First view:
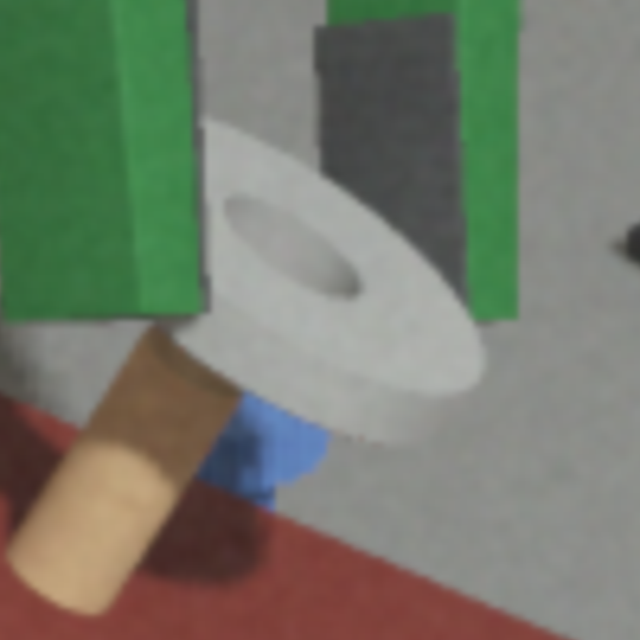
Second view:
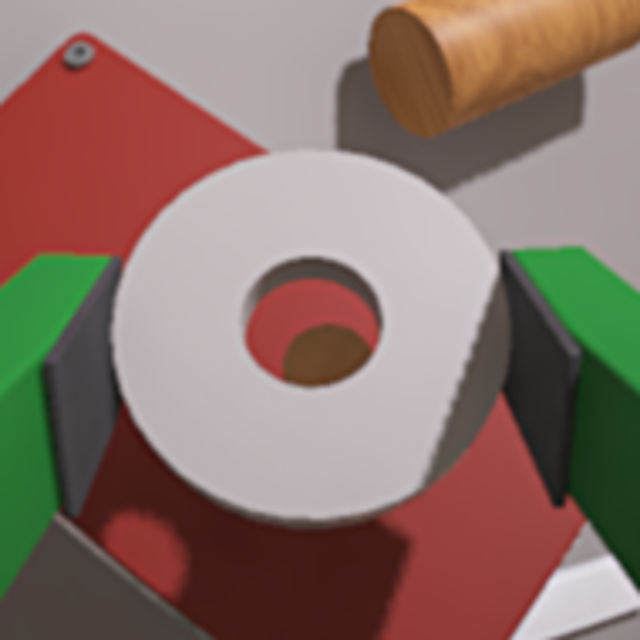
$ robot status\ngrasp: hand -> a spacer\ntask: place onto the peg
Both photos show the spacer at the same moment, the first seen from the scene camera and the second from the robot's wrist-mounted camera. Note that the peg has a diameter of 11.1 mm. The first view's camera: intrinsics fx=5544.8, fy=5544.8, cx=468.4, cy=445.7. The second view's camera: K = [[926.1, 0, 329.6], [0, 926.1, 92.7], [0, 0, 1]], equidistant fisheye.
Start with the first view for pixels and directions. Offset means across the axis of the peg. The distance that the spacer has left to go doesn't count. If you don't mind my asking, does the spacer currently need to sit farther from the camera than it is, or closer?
closer
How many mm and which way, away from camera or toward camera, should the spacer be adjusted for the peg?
1 mm toward the camera.
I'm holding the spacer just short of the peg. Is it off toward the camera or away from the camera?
It's off away from the camera.
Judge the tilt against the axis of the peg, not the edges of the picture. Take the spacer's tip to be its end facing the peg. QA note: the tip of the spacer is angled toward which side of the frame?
Left
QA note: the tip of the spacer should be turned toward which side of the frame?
Right
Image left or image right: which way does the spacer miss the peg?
Image right
